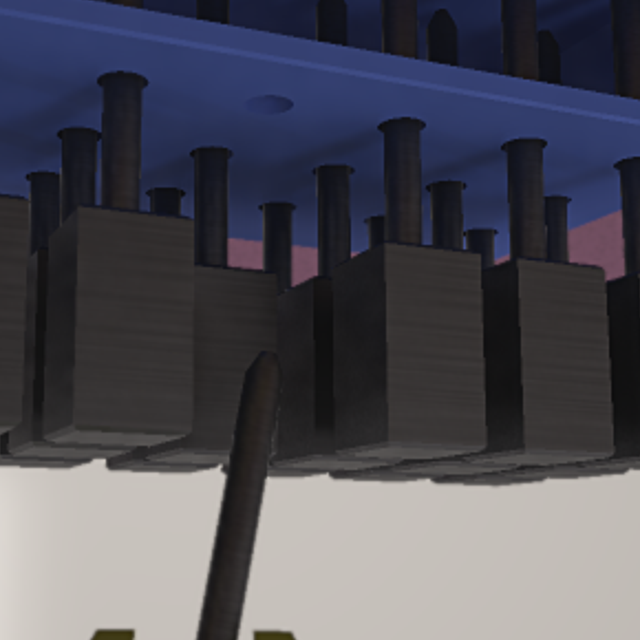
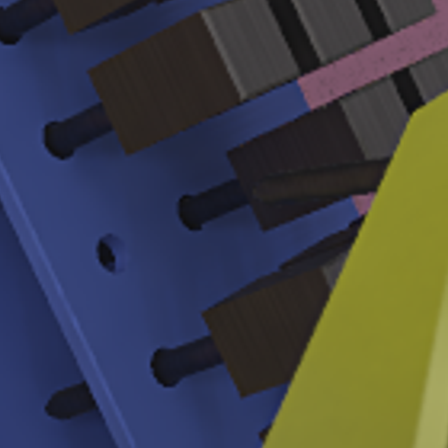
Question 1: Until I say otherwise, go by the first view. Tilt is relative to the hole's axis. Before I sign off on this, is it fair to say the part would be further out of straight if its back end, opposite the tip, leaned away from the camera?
No

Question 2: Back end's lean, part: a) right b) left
b
